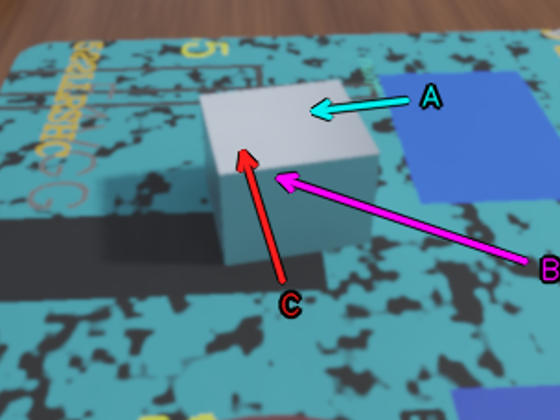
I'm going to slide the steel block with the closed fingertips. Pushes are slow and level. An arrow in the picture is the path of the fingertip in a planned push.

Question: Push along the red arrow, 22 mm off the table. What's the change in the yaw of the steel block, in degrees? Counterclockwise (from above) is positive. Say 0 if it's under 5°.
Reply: -32
